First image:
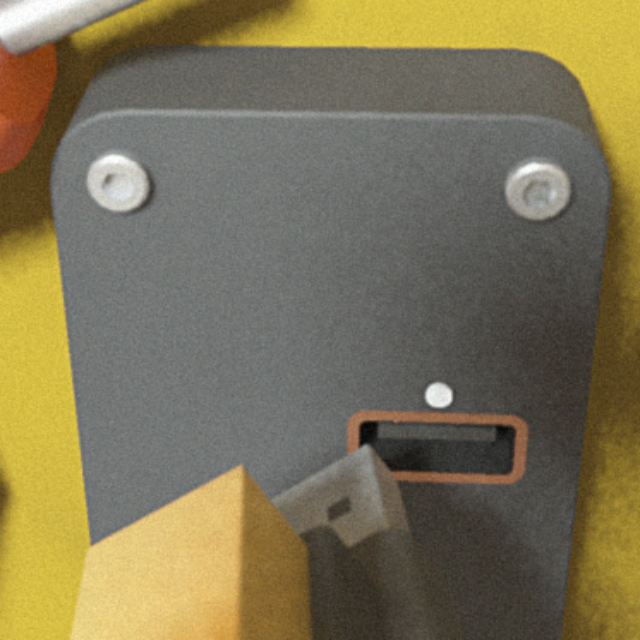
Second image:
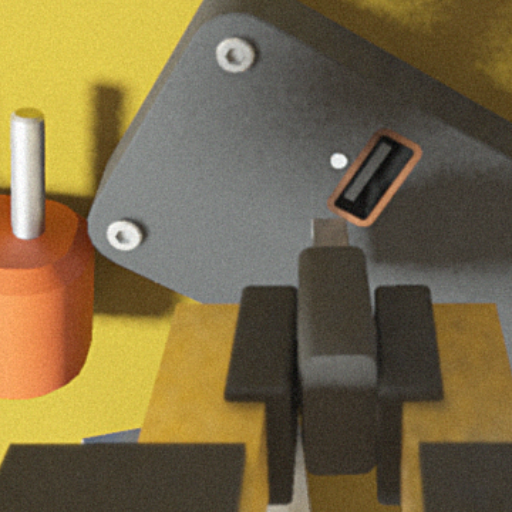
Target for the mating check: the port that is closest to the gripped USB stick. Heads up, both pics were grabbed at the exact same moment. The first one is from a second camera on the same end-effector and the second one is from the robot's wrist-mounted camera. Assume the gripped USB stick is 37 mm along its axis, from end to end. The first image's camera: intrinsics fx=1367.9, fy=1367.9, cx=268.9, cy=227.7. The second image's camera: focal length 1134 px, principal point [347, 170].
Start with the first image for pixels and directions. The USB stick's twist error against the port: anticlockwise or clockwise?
The twist error is anticlockwise.
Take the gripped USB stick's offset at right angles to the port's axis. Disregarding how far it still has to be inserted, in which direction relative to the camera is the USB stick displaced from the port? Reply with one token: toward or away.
toward
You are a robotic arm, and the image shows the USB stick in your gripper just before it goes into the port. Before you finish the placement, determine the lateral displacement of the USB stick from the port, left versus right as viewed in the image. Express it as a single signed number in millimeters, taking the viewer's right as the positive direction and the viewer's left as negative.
-9 mm
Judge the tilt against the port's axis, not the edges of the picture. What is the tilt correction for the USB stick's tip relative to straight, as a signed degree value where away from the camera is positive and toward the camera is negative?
-4°
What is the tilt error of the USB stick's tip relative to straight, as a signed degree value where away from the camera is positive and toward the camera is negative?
+4°
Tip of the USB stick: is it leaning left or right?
Left.
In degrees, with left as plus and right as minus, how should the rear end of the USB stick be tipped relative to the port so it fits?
+9°
